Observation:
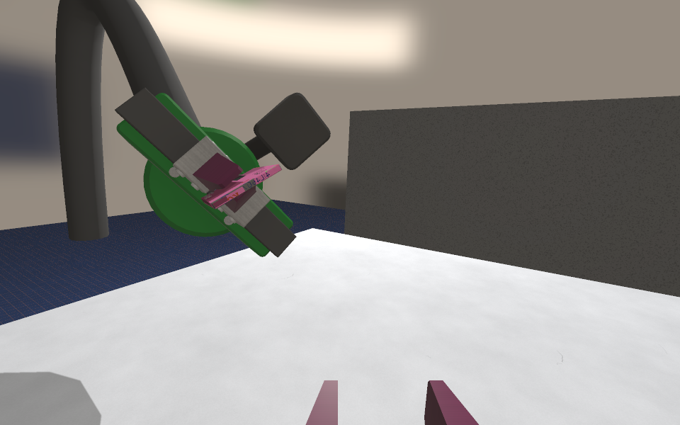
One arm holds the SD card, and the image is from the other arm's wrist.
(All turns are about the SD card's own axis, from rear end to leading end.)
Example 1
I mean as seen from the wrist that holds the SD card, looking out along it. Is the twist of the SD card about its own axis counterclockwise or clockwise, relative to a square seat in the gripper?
counterclockwise
